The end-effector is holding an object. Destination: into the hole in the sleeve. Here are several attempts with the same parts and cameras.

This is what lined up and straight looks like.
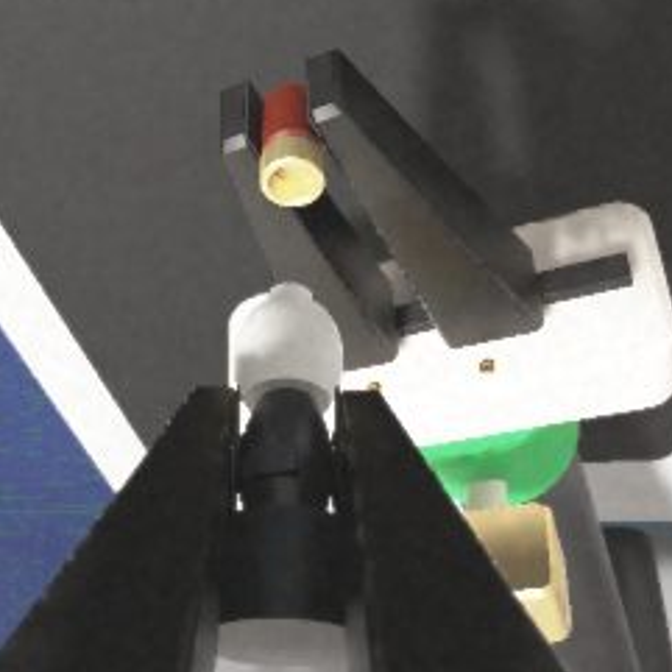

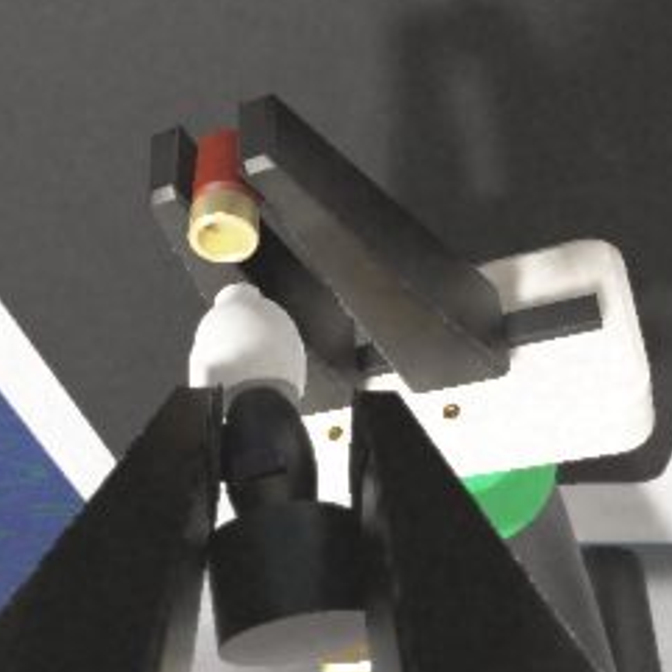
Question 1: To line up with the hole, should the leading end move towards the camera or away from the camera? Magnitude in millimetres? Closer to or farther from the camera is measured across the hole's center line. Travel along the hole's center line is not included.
1.9 mm towards
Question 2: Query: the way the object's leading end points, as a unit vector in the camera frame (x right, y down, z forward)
[-0.18, -0.82, 0.54]

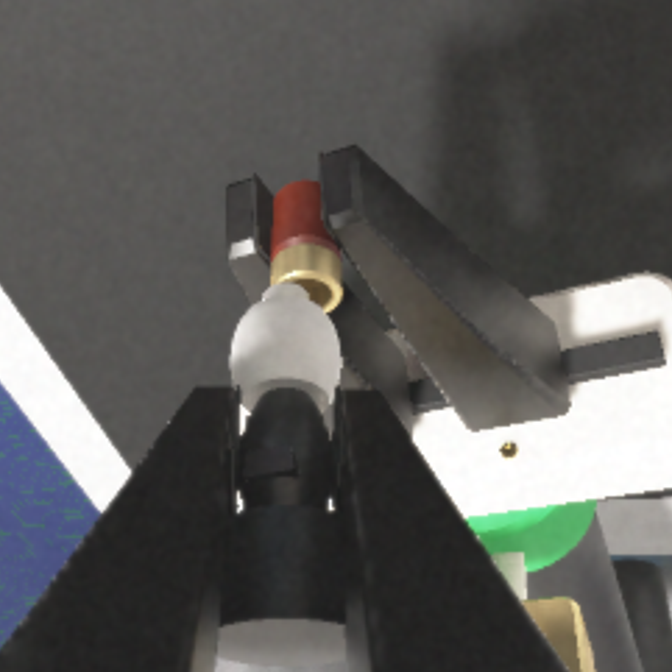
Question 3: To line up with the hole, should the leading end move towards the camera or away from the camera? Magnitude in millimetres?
0.1 mm away
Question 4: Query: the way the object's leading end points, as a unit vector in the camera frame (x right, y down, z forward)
[0.00, -0.84, 0.55]

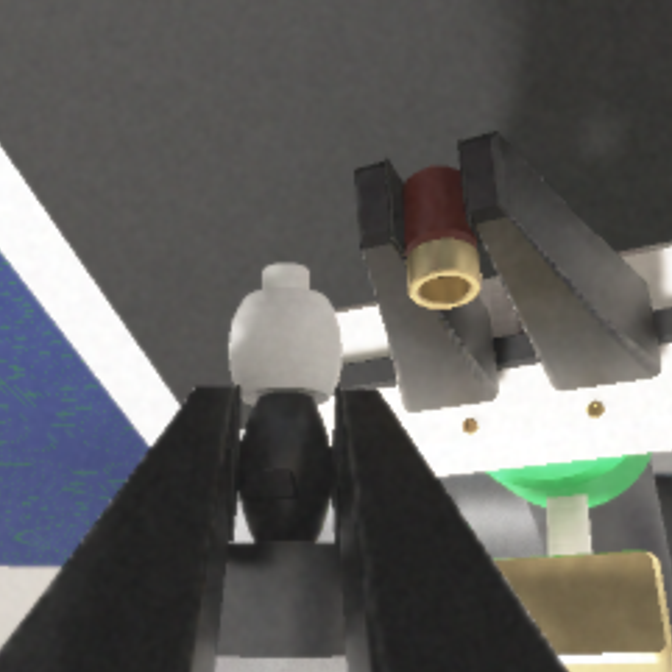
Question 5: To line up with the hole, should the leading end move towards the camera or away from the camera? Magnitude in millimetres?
9.7 mm away
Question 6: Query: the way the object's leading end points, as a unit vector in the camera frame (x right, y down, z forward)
[0.00, -0.96, 0.27]

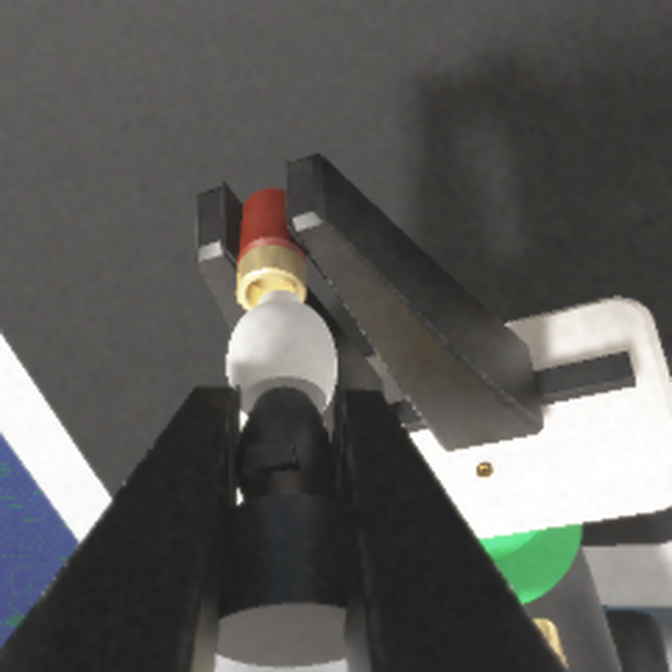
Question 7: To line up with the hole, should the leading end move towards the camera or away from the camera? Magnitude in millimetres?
1.3 mm away
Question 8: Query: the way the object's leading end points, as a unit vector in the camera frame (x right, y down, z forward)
[-0.03, -0.79, 0.61]

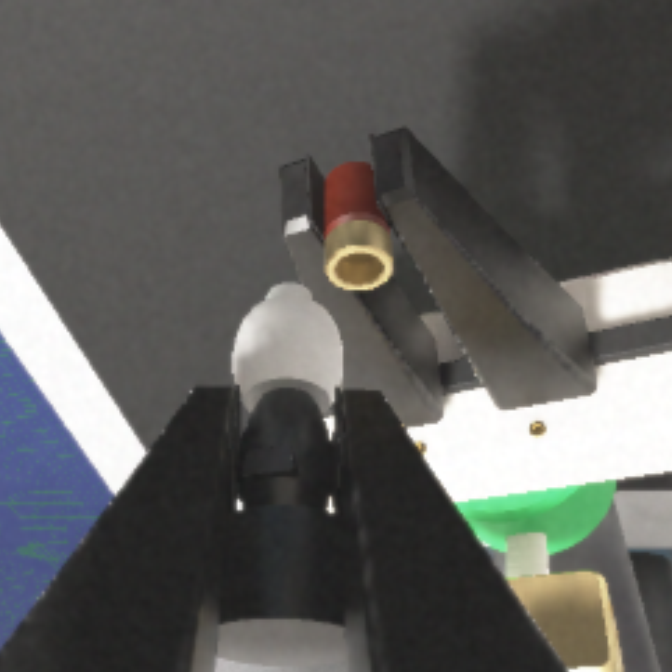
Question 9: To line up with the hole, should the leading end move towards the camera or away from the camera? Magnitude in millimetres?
4.3 mm away
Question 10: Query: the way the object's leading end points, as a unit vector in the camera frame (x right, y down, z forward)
[0.02, -0.84, 0.55]

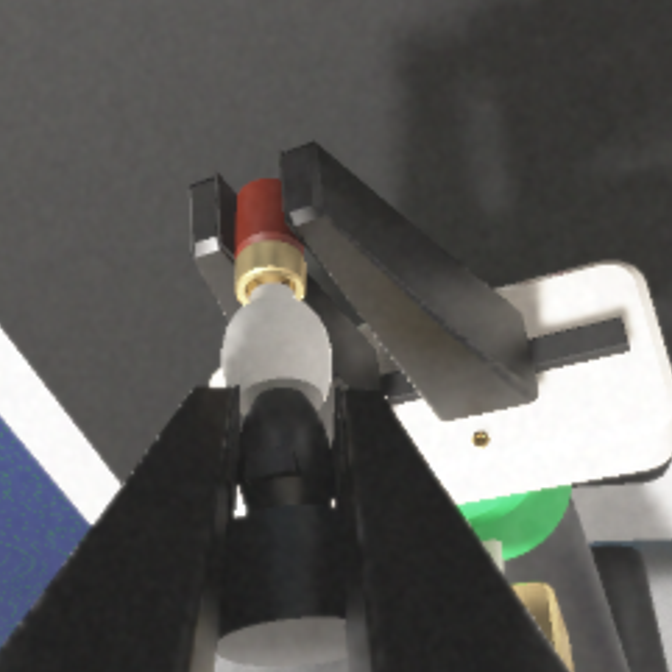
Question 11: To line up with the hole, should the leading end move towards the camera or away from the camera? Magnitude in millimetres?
1.5 mm away
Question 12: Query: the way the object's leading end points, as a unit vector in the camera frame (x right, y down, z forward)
[-0.07, -0.83, 0.55]

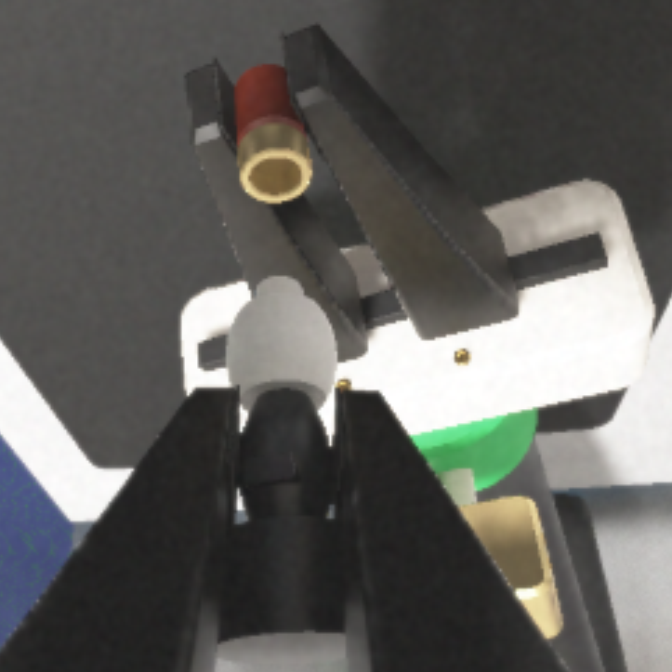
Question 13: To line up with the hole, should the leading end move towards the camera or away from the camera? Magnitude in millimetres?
9.2 mm towards
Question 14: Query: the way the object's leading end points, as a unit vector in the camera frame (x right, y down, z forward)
[-0.04, -0.88, 0.48]
